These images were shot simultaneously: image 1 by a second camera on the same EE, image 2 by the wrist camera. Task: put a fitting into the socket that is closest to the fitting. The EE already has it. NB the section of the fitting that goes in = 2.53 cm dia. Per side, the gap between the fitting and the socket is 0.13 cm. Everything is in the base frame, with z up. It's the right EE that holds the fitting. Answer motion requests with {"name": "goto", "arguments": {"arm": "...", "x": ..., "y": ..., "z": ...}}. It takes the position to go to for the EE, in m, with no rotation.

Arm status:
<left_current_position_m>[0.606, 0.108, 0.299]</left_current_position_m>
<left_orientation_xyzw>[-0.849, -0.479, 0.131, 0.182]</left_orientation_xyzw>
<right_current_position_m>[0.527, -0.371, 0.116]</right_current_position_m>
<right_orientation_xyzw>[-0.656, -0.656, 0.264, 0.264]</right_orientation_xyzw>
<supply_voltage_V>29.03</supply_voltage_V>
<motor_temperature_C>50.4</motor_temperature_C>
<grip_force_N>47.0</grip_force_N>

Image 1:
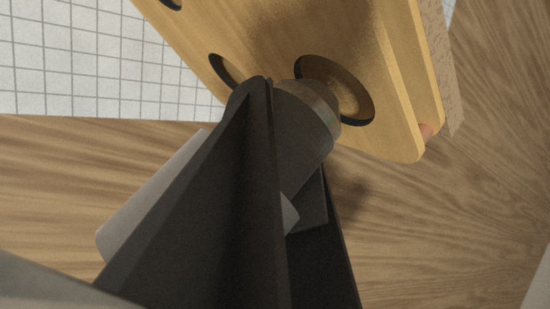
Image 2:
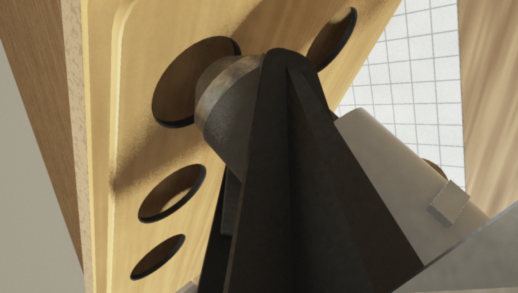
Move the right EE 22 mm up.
{"name": "goto", "arguments": {"arm": "right", "x": 0.527, "y": -0.371, "z": 0.138}}
